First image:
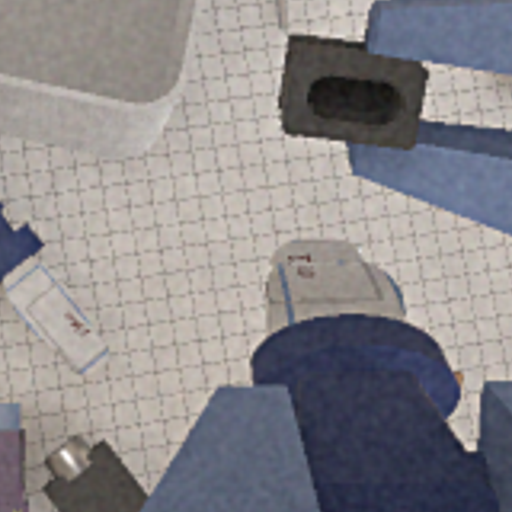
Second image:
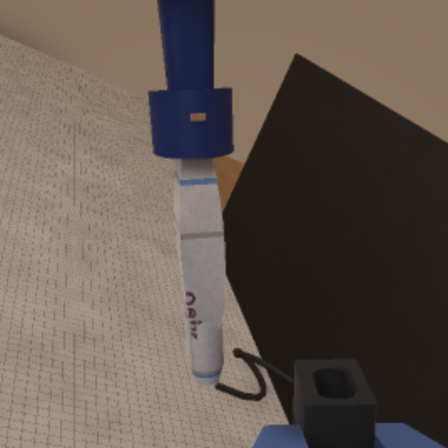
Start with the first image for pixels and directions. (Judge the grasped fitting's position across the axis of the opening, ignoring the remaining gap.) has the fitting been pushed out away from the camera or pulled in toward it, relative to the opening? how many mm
pushed out away from the camera, 22.7 mm
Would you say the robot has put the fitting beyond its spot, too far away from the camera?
Yes
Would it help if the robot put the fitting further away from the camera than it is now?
No
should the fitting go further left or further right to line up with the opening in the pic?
further right
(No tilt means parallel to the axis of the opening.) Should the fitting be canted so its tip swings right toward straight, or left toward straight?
Right
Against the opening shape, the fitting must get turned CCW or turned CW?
CW
